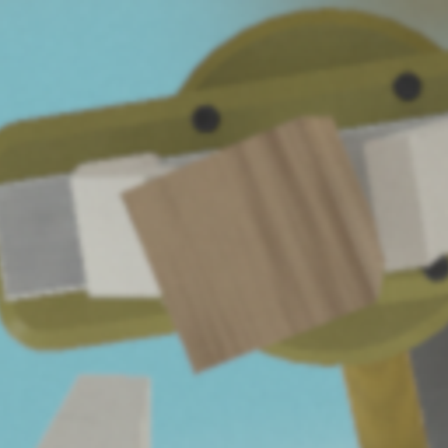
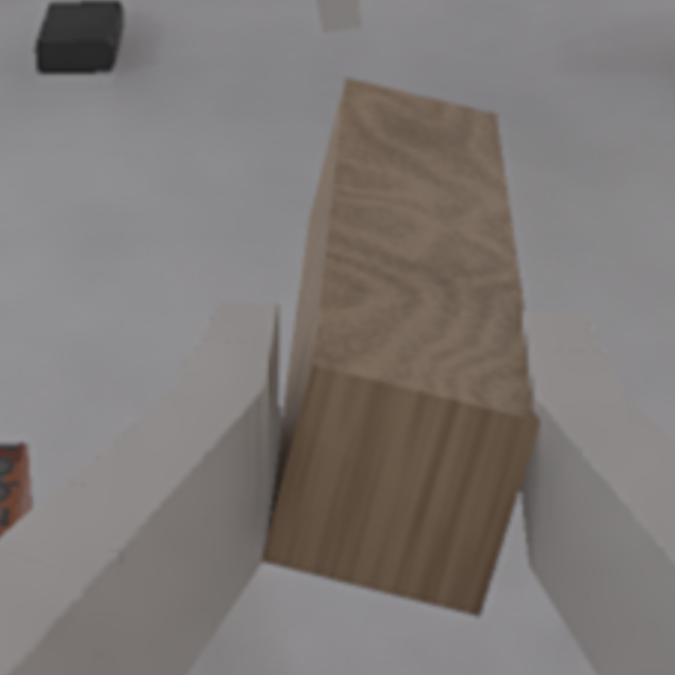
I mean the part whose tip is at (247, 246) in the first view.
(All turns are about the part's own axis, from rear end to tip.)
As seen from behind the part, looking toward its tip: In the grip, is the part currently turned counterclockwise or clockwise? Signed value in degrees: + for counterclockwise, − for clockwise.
-14
